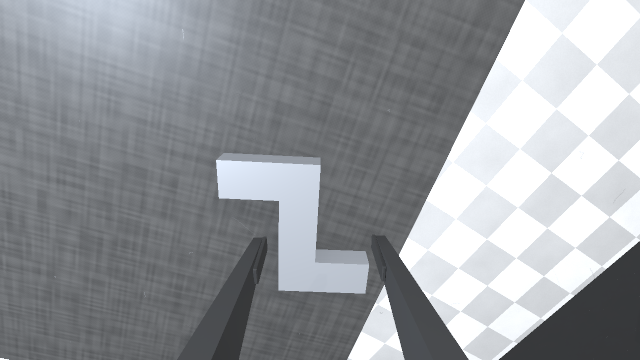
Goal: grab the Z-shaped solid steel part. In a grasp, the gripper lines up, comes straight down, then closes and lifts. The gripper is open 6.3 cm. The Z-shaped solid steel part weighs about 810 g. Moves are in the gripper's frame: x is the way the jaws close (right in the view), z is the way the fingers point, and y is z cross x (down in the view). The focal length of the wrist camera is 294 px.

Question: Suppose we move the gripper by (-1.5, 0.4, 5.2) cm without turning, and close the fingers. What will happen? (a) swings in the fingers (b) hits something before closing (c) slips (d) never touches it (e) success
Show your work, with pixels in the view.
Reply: Open fingertips: (258, 211) and (339, 209)
Their height above the table: 0.8 cm
Way in: clear.
The fingers overlap it by 1.1 cm from their tips.
Width at the pads: 2.9 cm
Once gripped, the pads press on it head-on.
Weight: about 810 g
Center of mass: (298, 227), 1.4 cm horizontally from the middle of where it's gripped
The pads can hold that.
Answer: e

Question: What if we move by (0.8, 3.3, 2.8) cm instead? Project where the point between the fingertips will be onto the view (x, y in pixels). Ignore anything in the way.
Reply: (330, 259)

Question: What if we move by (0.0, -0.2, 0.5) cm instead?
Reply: (319, 235)

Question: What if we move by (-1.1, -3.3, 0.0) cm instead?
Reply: (299, 192)

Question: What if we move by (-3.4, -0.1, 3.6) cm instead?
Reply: (271, 213)
